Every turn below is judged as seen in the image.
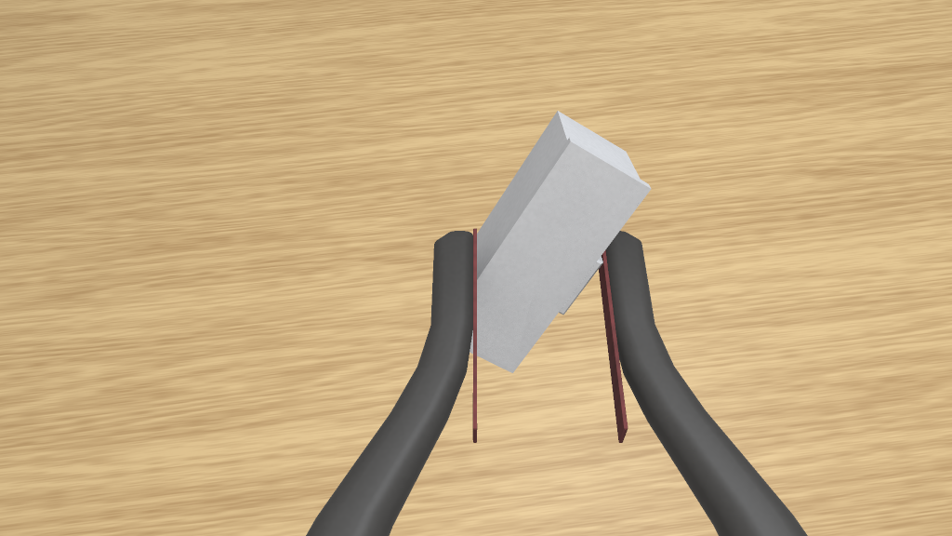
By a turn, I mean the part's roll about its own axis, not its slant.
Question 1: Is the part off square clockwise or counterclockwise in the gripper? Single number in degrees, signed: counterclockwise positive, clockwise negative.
-31
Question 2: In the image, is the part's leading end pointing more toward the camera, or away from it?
Away
